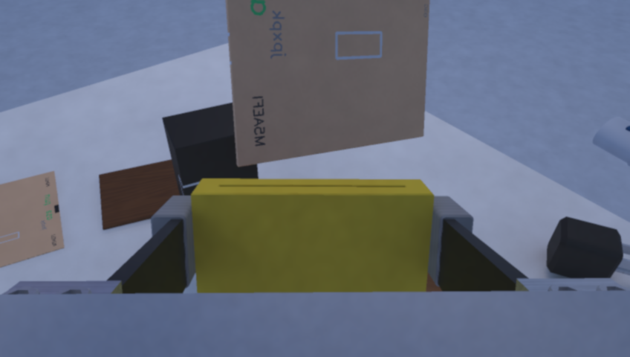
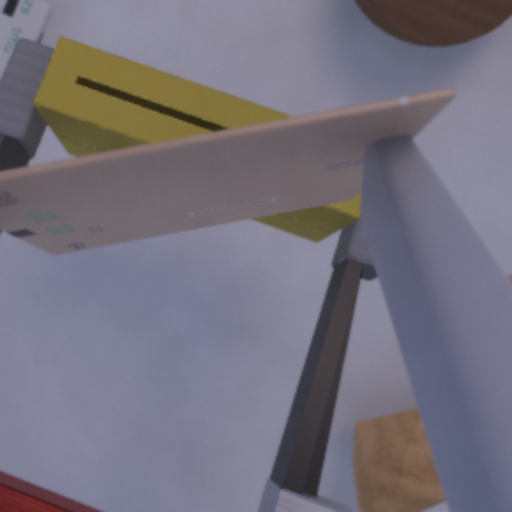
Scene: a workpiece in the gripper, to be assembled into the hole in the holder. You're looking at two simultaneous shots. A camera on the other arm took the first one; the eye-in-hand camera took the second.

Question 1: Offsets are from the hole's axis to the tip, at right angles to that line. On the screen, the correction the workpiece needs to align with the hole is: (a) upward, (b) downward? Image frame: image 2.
(a) upward
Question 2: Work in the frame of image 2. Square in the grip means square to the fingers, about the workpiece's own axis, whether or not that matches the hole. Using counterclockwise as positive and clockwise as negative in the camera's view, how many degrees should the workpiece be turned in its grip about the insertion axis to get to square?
-10°
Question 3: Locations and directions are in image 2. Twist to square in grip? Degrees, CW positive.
+10°
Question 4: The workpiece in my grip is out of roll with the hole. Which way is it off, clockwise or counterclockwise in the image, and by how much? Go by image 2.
Counterclockwise, by 30°.
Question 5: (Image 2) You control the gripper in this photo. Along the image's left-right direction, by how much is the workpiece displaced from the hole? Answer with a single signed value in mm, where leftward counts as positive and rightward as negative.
+1 mm
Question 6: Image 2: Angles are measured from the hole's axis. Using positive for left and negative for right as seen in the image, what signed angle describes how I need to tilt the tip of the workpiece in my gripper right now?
2°
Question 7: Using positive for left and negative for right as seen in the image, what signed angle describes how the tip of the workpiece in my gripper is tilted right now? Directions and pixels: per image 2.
-2°
